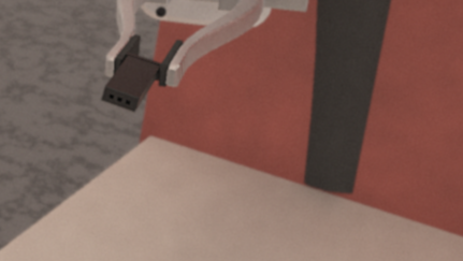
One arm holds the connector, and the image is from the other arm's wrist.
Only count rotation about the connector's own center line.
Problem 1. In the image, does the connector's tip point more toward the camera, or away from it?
Toward
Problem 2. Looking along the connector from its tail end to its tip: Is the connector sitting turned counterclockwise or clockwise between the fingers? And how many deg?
11 degrees counterclockwise
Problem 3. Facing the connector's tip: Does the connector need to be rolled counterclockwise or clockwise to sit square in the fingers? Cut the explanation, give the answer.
Counterclockwise
